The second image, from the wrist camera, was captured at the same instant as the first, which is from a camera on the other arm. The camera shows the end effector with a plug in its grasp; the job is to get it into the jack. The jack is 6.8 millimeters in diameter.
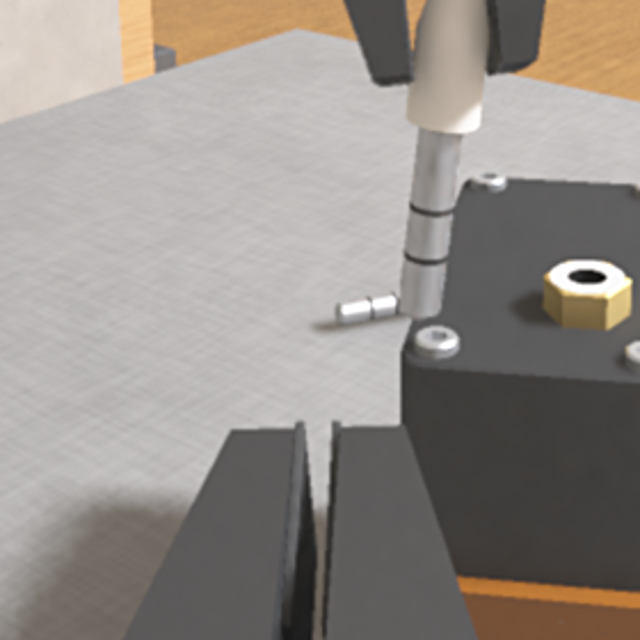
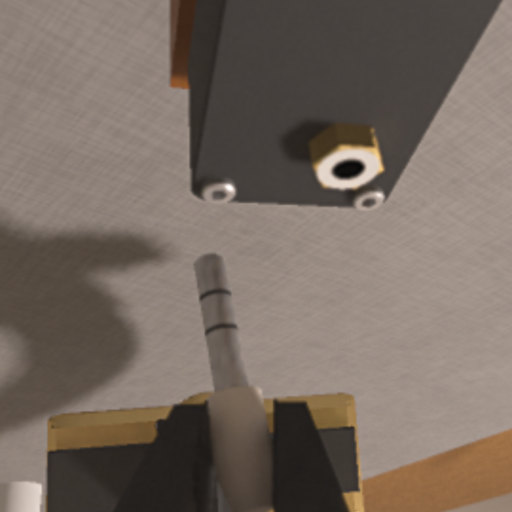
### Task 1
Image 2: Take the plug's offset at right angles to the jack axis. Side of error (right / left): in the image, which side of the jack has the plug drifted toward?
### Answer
Left

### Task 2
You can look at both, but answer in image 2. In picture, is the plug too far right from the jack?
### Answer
No

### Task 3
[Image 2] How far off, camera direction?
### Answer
19.0 mm too far from the camera.

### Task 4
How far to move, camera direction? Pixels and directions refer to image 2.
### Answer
19.0 mm toward the camera.

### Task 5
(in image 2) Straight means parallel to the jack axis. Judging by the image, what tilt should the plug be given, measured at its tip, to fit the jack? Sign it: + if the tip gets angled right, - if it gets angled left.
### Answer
6.7°

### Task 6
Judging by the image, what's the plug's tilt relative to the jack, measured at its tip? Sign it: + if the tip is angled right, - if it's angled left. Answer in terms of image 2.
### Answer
-6.7°
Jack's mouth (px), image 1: [587, 277]
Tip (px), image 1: [418, 313]
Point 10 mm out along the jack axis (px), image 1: [588, 219]
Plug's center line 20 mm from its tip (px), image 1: [433, 185]
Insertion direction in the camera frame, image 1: [0.00, 0.97, 0.25]
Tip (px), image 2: [208, 258]
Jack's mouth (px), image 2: [348, 169]
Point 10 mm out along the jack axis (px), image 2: [356, 212]
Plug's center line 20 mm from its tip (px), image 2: [224, 347]
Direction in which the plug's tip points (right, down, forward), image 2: [-0.23, -0.81, 0.54]
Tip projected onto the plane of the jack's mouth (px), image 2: [207, 239]
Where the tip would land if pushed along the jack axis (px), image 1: [418, 343]
